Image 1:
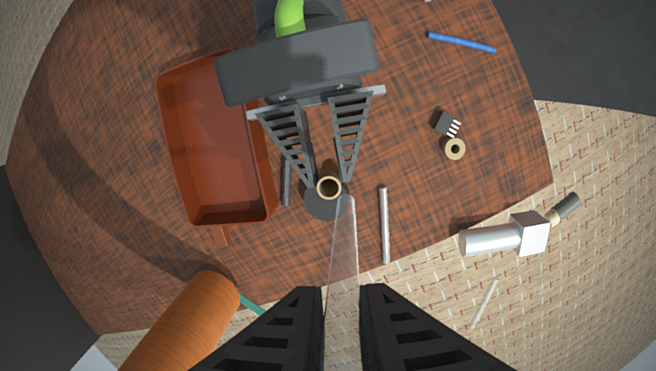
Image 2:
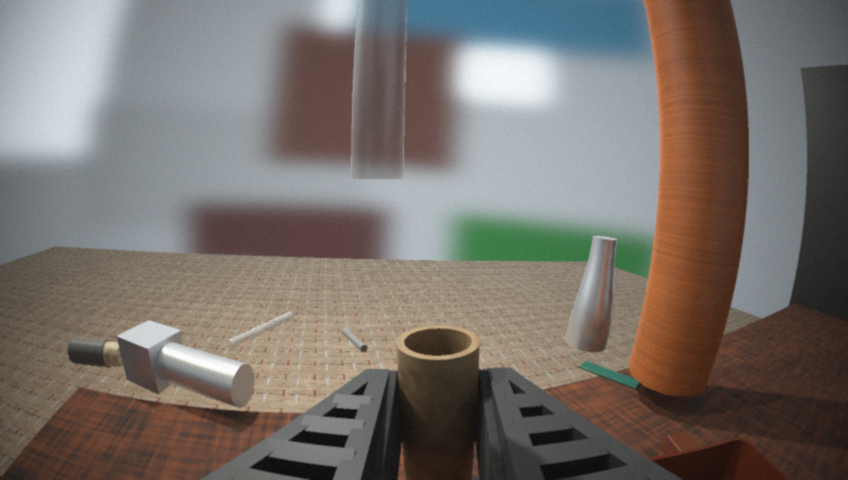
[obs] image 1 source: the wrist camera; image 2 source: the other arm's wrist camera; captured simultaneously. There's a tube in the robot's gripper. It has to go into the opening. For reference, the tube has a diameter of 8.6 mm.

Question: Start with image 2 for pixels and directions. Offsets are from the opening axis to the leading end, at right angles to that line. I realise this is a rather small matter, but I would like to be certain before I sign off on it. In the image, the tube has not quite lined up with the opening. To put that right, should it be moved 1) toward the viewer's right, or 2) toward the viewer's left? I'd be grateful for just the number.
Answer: 1
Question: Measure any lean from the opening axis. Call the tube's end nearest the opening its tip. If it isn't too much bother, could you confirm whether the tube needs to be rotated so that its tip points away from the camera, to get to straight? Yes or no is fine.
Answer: No
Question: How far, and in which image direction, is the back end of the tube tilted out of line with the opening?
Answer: 2° to the right
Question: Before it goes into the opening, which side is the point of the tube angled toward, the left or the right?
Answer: It's angled toward the left.
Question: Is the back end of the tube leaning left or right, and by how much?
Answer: Right, 2°
